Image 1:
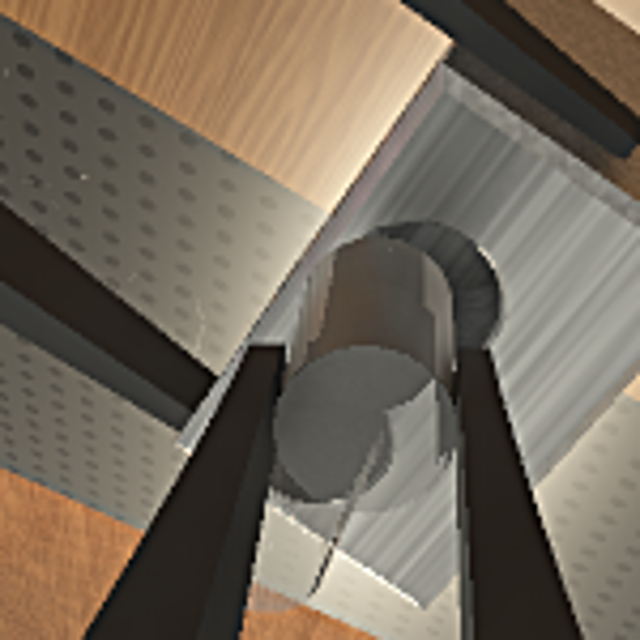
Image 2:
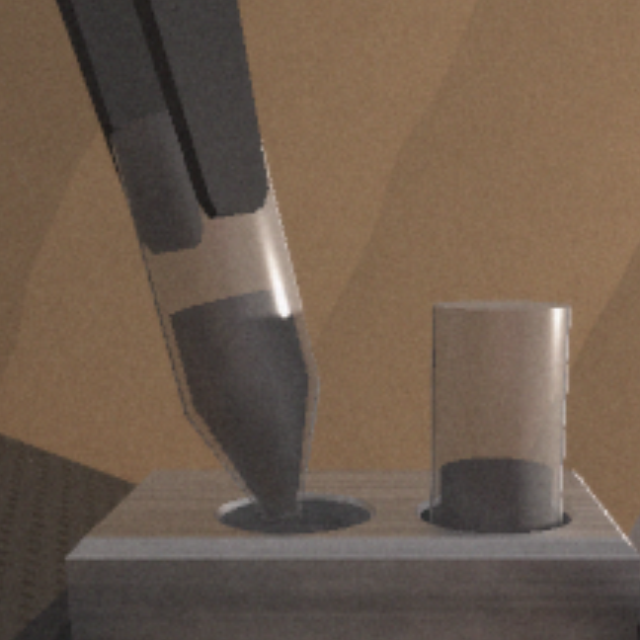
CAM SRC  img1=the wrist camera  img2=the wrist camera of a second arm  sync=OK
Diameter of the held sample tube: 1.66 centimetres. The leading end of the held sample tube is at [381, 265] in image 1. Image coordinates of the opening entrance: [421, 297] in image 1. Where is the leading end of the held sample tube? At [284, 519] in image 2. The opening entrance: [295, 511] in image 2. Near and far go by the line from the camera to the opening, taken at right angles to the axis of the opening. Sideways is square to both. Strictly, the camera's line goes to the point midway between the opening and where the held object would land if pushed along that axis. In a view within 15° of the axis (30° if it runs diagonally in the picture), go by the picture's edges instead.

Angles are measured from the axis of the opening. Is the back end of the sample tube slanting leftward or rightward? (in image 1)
It slants rightward.

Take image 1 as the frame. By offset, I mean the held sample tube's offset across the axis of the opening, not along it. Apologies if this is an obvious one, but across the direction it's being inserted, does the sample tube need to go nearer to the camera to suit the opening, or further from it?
further

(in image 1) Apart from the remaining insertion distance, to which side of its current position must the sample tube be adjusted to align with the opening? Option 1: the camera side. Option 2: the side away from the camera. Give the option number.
2

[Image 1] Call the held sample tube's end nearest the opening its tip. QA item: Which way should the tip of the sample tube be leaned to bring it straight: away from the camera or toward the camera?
The tip should be leaned 12° toward the camera.

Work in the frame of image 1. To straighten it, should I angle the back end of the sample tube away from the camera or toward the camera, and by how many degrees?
Away from the camera, 12 degrees
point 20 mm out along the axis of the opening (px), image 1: [381, 380]
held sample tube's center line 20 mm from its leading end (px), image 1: [375, 324]
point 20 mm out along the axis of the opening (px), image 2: [291, 353]
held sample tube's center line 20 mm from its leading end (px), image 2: [242, 357]
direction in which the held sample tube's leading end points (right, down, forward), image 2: [0.23, 0.96, 0.17]
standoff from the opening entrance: 0.6 mm
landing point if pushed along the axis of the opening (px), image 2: [284, 524]
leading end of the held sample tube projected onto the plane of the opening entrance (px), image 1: [382, 262]

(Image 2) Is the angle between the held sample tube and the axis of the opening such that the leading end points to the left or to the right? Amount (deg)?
13 degrees right
